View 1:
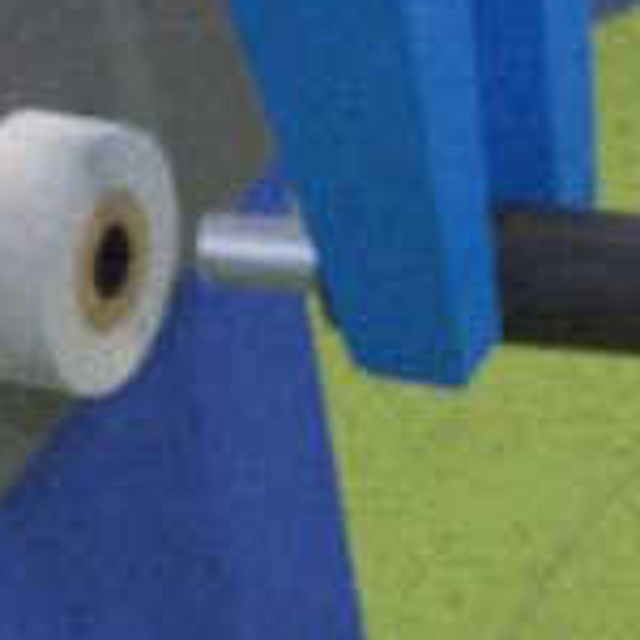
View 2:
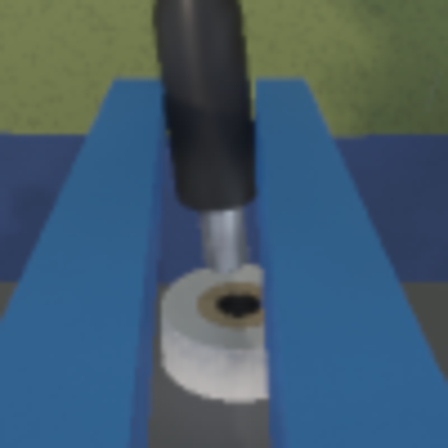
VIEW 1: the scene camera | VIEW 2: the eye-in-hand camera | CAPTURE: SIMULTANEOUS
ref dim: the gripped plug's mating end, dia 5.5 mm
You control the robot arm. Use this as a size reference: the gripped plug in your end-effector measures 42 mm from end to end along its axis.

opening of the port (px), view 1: (111, 261)
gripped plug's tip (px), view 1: (203, 247)
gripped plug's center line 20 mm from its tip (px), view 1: (459, 269)
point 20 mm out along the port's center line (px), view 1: (354, 304)
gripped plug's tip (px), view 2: (227, 265)
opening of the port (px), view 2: (238, 304)
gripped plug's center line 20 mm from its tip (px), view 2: (210, 125)
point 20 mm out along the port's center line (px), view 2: (240, 169)
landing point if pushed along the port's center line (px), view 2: (227, 311)
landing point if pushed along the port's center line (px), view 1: (117, 232)
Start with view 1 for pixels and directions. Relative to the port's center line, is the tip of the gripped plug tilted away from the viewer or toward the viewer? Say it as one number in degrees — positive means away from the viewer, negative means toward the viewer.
-4
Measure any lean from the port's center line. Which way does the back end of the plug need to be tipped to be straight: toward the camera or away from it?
The back end needs to be tipped toward the camera.
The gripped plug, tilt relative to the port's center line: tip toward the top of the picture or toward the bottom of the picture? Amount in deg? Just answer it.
5° down
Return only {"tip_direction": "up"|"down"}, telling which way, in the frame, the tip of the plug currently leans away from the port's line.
{"tip_direction": "down"}
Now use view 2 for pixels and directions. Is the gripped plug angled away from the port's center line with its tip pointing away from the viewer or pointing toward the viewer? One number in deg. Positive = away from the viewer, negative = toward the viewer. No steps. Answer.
1
